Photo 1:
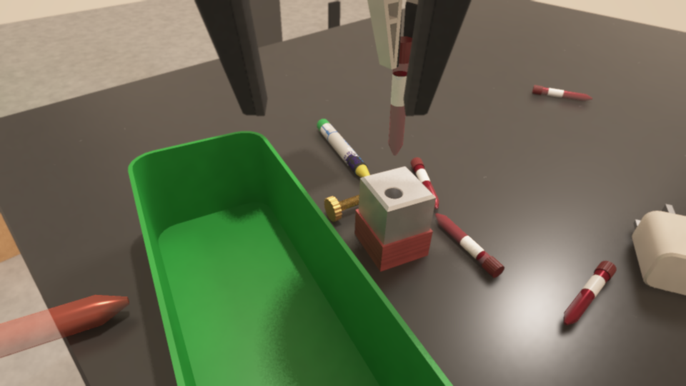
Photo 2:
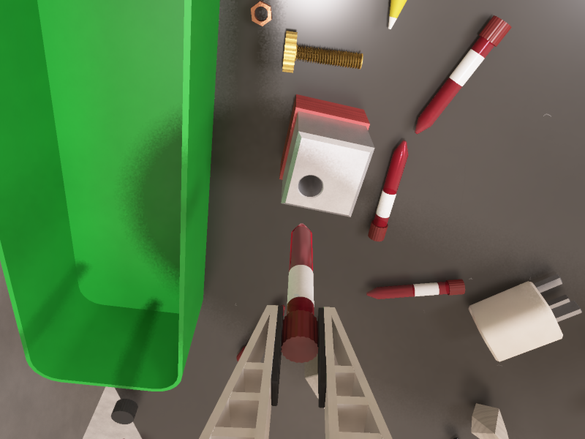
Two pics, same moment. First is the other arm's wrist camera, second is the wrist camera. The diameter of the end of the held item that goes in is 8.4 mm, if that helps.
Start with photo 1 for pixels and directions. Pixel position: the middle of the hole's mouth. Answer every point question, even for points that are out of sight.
(393, 192)
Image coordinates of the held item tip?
(394, 154)
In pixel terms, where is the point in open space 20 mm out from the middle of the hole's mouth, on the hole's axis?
(396, 167)
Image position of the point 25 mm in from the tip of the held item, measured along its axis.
(397, 116)
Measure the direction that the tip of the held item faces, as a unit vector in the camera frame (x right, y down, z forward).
[0.01, 0.80, 0.60]
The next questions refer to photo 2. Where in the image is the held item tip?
(301, 225)
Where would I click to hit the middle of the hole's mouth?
(310, 186)
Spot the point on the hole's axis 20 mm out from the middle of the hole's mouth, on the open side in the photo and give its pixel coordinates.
(311, 208)
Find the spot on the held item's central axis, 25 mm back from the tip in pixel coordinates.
(301, 261)
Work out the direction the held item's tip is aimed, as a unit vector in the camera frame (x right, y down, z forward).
[0.02, -0.50, 0.87]
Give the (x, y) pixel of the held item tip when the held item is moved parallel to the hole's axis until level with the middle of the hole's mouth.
(301, 189)
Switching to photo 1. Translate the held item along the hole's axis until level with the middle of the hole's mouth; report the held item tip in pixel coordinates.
(390, 196)
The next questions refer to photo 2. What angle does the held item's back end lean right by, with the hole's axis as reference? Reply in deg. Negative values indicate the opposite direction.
-0.8
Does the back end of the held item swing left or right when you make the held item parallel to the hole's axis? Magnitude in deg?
right, 0.8 deg
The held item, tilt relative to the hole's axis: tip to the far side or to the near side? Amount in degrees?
far side, 1.7 deg
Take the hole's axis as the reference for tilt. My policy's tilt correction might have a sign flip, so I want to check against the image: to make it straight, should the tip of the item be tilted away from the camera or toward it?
The tip should be tilted toward the camera.
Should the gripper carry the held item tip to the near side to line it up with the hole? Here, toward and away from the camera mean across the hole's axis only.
yes
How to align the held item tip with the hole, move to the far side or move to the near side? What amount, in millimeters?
near side, 1.4 mm
